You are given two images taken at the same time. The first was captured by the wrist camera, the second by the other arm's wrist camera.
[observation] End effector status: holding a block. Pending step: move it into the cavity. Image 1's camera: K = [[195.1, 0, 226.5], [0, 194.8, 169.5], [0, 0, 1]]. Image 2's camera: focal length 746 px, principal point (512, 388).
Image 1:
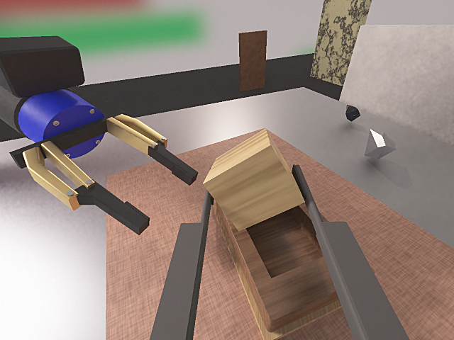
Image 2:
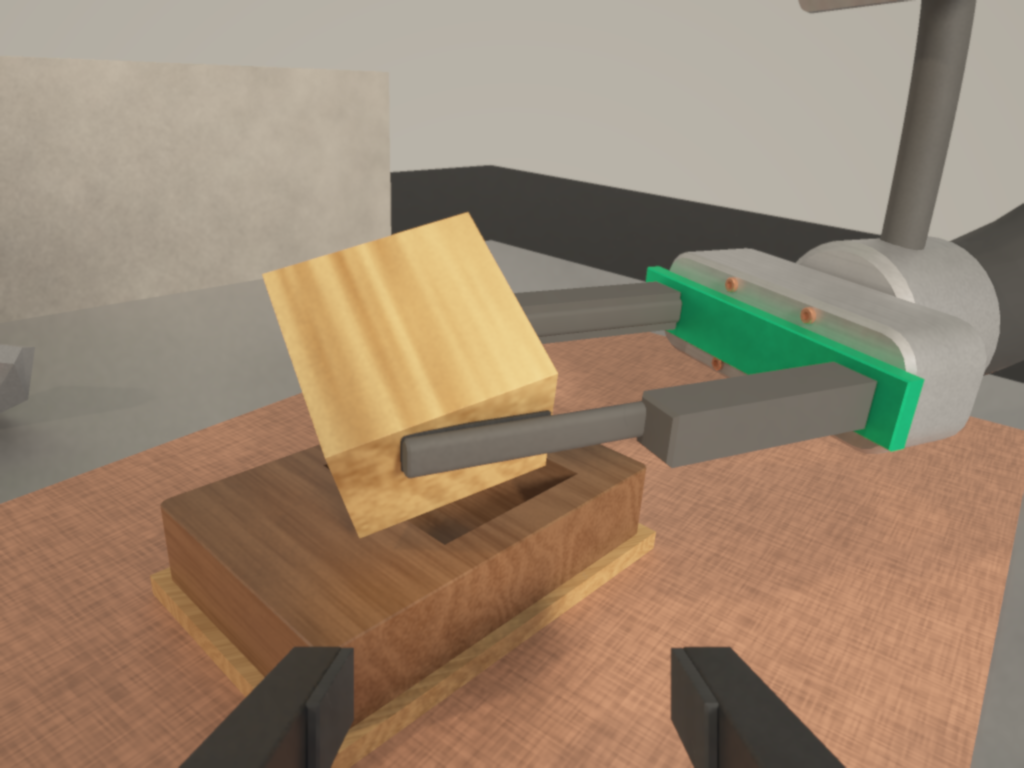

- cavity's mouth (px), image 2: (451, 469)
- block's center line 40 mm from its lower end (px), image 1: (242, 160)
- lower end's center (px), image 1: (267, 198)
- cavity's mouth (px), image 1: (284, 232)
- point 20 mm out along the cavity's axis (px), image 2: (453, 412)
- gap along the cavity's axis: 26 mm
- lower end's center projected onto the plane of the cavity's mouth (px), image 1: (266, 218)
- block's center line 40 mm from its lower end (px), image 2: (407, 338)
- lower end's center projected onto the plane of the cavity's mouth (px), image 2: (420, 500)
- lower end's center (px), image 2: (420, 421)
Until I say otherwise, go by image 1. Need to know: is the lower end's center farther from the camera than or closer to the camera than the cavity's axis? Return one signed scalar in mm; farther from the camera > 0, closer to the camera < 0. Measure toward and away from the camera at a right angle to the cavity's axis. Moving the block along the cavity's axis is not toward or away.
+11
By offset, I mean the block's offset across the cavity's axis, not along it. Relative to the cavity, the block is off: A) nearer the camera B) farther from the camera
B
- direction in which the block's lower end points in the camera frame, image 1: [0.55, 0.79, 0.26]
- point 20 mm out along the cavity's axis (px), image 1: (287, 217)
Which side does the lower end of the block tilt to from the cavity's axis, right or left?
right
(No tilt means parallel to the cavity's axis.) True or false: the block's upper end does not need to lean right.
false
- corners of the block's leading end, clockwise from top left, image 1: (242, 196), (291, 171), (305, 202), (238, 231)
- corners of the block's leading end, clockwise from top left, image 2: (304, 379), (472, 322), (545, 465), (359, 538)
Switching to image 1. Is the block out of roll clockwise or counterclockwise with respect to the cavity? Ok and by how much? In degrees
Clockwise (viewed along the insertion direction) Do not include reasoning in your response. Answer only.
clockwise, 21°
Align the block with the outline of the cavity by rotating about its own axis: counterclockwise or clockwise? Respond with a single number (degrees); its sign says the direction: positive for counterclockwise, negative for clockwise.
+21
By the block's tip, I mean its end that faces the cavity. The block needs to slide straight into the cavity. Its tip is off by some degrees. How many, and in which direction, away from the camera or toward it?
8 degrees, toward the camera.
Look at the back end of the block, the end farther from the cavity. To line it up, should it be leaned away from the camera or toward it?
Toward it
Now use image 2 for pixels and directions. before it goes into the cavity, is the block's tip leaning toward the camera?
no
